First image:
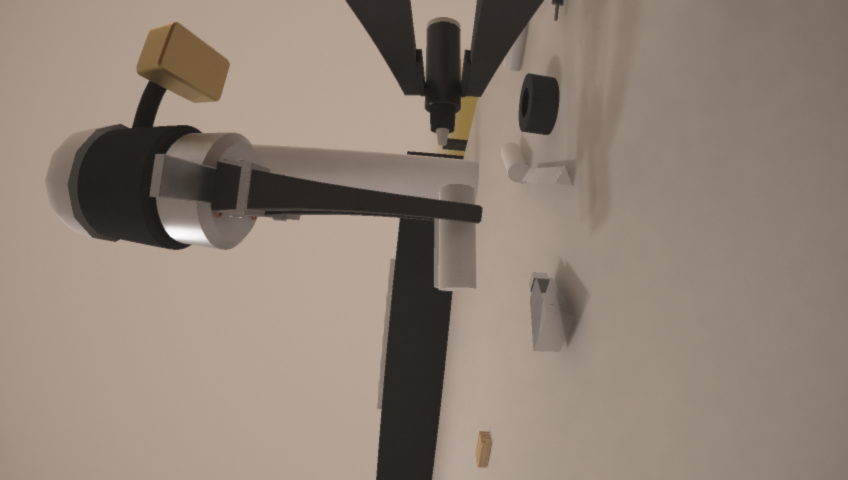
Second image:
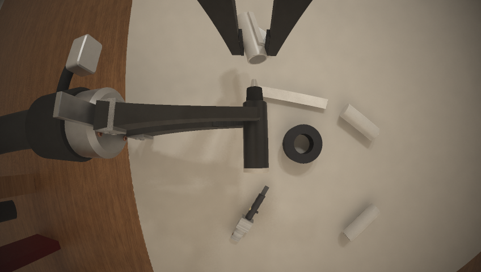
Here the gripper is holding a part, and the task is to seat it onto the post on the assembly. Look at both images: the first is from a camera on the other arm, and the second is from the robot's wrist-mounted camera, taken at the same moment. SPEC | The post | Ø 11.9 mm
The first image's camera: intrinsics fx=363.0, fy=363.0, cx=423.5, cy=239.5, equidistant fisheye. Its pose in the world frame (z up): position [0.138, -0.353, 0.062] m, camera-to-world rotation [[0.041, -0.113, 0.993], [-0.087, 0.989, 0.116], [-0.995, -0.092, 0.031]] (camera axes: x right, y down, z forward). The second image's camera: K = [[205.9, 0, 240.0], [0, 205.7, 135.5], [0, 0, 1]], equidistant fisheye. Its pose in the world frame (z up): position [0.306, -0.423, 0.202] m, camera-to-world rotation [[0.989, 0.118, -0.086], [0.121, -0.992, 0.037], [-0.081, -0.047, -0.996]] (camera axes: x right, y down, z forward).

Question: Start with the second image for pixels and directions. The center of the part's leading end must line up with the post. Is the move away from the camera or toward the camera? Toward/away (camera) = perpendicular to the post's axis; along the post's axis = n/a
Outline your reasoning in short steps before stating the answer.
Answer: The second image: leading end at [257, 59], post at [254, 79]
The first image: leading end at [457, 189], post at [442, 144]
Let g be the gap along the axis, d the offset away from the second image's camera, and s the offset to the right in the second image
s ≈ 3.3 mm
In the second image it looks 15.7 mm out along the axis: 0.93 g - 0.38 d = 15.7
In the first image it looks 7.0 mm across the axis (right is positive): 1.0 d - 0.02 s = 7.0
Solving: g = 19.8 mm, d = 7.1 mm
=> Toward
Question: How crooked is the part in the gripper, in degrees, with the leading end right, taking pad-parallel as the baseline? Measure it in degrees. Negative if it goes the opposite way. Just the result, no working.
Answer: 15
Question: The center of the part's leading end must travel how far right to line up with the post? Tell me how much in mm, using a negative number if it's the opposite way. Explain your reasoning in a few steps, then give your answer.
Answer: Leading end at [257, 59], post at [254, 79]
Gap along the axis ≈ 19.8 mm
Pushed straight on, it lands at [258, 83]
Its miss has a component of 4.6 px right
Scale that way ≈ 1.39 px/mm
Offset = 4.6 / 1.39 = 3.3 mm
=> -3.3
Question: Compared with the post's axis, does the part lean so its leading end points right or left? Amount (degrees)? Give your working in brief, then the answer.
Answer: Leading end at [257, 59]
30 mm back along its center line: [248, 29]
If it were straight, that would be at [256, 28]
The difference has a component of 7.5 px left
At about 1.21 px/mm, that's 7.5 / 1.21 = 6.2 mm
Its rear end leans asin(6.2 / 30) = 12° that way, so its leading end points right
=> Right, 12°
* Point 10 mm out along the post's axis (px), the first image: [441, 166]
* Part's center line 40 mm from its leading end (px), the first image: [457, 280]
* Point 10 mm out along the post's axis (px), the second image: [253, 67]
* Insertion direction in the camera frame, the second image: [0.01, 0.99, -0.11]
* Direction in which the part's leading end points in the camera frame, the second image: [0.22, 0.97, -0.14]
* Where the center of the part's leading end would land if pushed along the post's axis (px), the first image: [457, 147]
